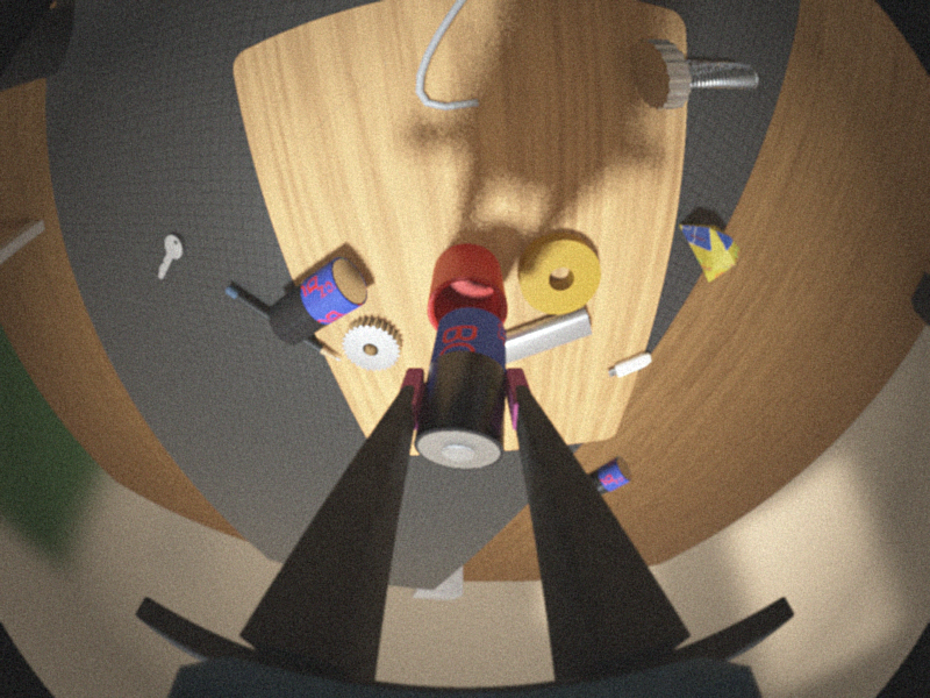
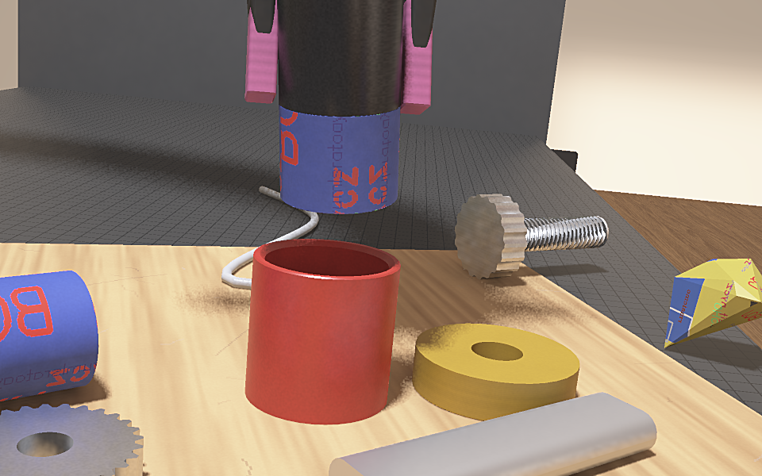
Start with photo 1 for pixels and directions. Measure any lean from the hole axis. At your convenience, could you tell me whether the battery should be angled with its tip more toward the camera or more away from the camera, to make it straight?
Away
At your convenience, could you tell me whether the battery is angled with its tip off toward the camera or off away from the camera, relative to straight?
Toward
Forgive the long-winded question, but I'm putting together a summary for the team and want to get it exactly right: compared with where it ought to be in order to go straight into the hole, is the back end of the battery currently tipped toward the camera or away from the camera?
Away
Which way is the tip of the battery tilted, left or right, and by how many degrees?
Right, 5 degrees
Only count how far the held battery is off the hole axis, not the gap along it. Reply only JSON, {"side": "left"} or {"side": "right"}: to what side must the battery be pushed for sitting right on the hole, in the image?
{"side": "left"}
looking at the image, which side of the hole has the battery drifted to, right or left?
right
